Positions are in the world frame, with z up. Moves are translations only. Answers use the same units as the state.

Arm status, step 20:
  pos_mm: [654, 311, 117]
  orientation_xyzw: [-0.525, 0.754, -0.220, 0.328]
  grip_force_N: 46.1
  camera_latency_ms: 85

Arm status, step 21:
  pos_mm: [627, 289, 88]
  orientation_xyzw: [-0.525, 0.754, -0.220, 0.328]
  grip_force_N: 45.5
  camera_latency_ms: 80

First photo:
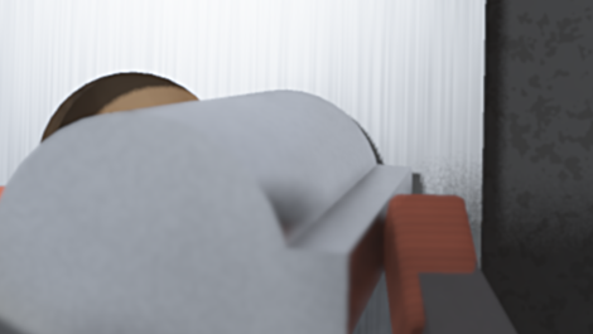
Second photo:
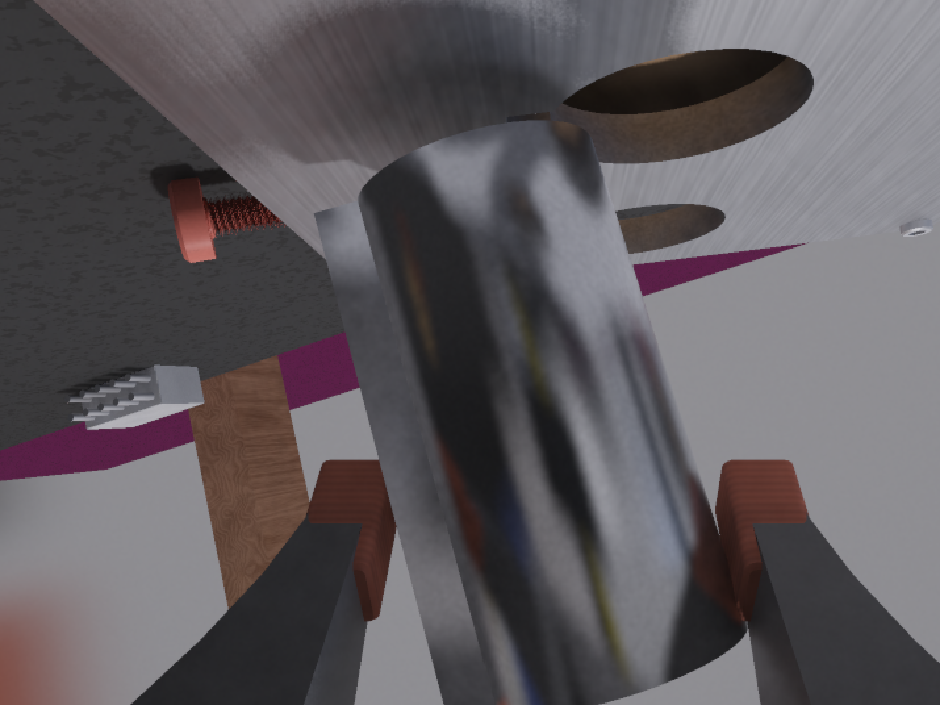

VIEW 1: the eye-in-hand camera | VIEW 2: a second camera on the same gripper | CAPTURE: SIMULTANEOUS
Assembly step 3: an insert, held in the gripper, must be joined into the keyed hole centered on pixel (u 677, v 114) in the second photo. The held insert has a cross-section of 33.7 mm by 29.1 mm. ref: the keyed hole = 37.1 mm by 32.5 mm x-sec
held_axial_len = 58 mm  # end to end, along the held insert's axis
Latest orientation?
[-0.525, 0.754, -0.220, 0.328]

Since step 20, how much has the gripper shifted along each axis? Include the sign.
[-27, -22, -29]
